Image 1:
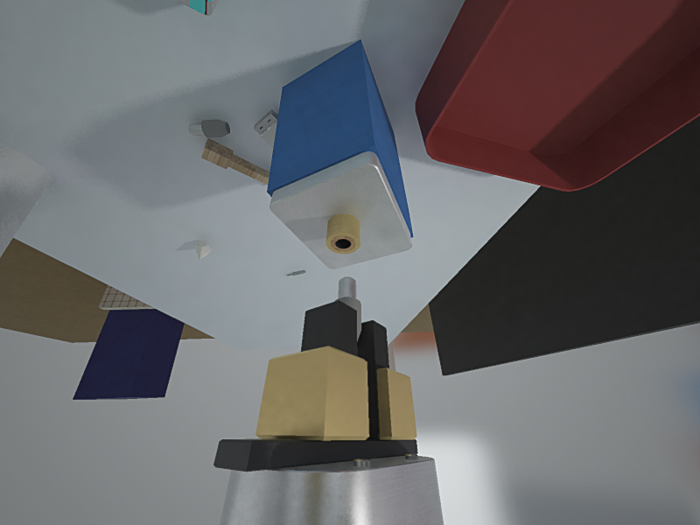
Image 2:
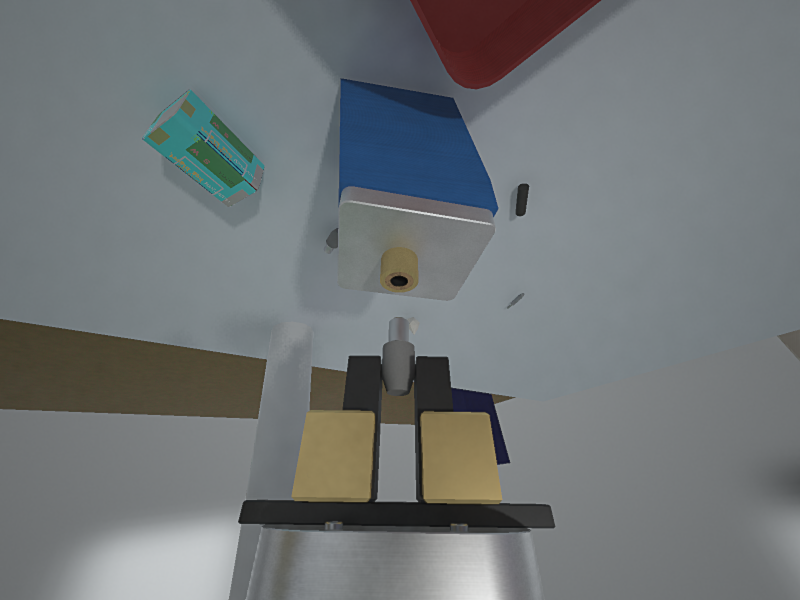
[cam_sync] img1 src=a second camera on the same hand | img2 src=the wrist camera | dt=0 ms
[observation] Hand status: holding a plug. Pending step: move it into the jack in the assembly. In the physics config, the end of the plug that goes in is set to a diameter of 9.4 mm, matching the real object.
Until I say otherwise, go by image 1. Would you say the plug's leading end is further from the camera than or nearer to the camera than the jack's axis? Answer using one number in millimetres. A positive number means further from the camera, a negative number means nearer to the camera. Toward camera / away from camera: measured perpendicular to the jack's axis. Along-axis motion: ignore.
-2.1
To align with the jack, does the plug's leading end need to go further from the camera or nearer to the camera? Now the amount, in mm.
Further, 2.1 mm
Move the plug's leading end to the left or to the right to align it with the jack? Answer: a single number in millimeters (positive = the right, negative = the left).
-3.0
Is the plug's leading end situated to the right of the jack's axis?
Yes
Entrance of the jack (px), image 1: [343, 243]
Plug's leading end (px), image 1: [347, 279]
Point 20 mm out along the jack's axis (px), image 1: [342, 272]
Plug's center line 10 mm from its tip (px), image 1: [347, 296]
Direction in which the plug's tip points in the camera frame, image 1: [0.01, -0.83, 0.56]
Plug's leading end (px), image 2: [399, 320]
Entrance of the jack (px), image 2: [399, 281]
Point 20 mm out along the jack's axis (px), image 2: [398, 313]
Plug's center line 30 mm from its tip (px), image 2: [398, 382]
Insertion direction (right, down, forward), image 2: [0.01, -0.83, 0.56]
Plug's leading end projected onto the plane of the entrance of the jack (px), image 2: [399, 277]
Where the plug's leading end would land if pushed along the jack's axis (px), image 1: [348, 241]
